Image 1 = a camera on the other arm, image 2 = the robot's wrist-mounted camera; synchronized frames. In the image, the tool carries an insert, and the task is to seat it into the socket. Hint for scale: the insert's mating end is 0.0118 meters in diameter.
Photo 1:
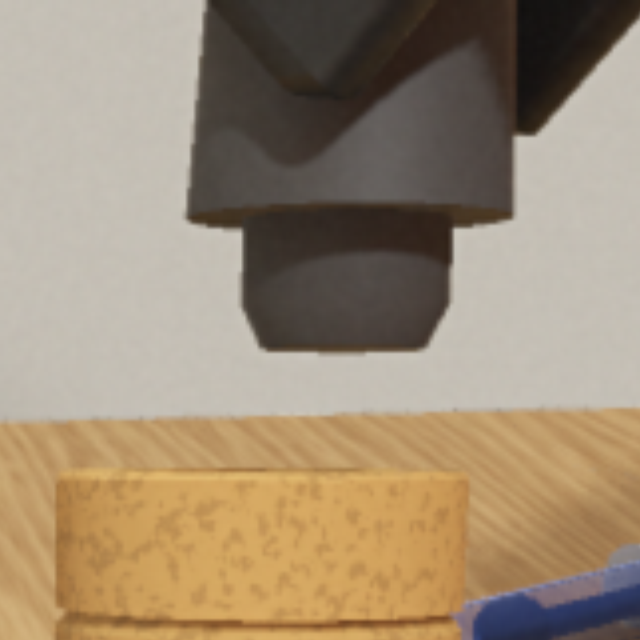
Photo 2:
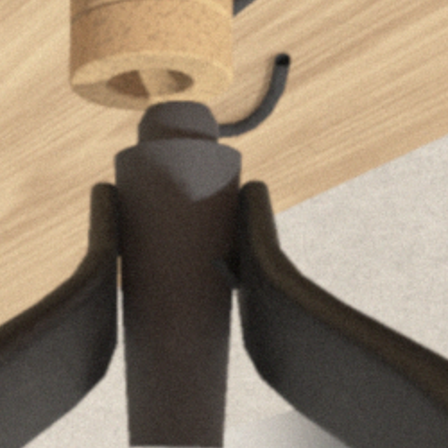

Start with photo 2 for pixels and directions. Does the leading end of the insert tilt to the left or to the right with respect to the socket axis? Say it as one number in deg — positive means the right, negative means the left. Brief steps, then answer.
Leading end at [177, 110]
30 mm back along its center line: [176, 315]
If it were straight, that would be at [178, 315]
The difference has a component of 2.4 px to the left
At about 7.16 px/mm, that's 2.4 / 7.16 = 0.3 mm
Its rear end leans asin(0.3 / 30) = 1° that way, so its leading end points to the right
Final answer: 1

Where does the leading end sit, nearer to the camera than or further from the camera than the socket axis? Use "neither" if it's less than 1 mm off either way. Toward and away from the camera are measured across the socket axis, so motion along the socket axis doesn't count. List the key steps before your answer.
Photo 2: leading end at [177, 110], socket at [150, 84]
Photo 1: leading end at [342, 349], socket at [260, 470]
Let g be the gap along the axis, d the offset away from photo 2's camera, and s the offset to the right in photo 2
s ≈ 4.0 mm
In photo 2 it looks 3.8 mm out along the axis: 0.94 g + 0.35 d = 3.8
In photo 1 it looks 4.4 mm across the axis (right is positive): -0.87 d - 0.5 s = 4.4
Solving: g = 6.8 mm, d = -7.4 mm
Final answer: Nearer
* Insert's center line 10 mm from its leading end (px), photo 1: [350, 165]
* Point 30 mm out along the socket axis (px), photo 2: [150, 277]
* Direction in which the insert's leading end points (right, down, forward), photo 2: [0.03, -0.99, 0.14]
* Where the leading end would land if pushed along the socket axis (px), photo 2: [177, 65]
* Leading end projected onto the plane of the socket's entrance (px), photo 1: [338, 472]

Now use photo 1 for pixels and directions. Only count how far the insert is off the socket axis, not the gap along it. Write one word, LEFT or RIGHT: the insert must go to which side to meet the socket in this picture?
LEFT

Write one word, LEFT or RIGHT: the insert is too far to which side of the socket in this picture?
RIGHT
